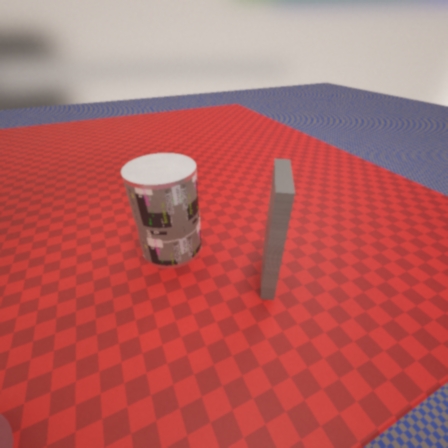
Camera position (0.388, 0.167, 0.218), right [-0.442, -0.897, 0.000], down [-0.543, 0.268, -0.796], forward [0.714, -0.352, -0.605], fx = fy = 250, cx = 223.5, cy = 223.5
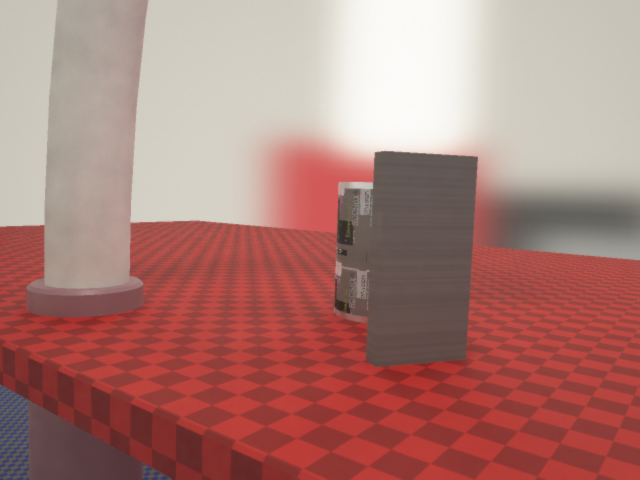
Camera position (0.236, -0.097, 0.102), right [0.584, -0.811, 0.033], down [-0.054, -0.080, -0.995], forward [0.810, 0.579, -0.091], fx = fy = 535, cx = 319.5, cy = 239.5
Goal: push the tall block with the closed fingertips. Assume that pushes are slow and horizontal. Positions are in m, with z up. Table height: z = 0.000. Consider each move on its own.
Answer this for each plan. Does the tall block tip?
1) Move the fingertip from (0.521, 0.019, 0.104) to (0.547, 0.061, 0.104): Yes
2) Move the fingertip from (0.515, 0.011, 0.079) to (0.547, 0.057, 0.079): Yes
